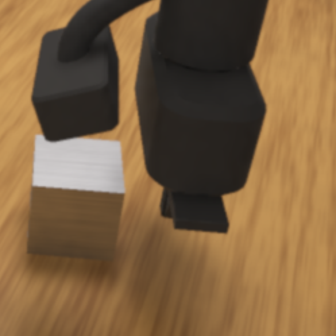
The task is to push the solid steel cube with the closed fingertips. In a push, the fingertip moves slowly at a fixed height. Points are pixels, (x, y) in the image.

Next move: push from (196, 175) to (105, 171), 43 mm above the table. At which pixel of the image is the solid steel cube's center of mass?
(73, 196)

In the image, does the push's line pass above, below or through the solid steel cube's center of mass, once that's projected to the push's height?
Through it

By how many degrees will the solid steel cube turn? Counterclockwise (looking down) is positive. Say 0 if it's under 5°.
0
